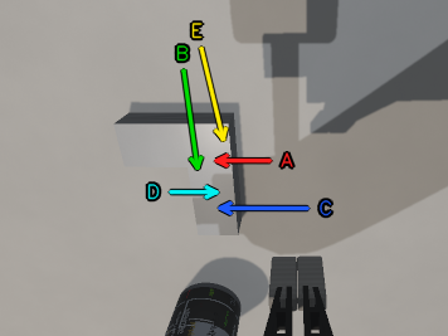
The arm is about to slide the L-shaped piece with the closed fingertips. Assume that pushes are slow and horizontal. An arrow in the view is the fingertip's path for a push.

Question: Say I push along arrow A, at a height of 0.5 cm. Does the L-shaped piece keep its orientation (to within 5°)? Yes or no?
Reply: Yes
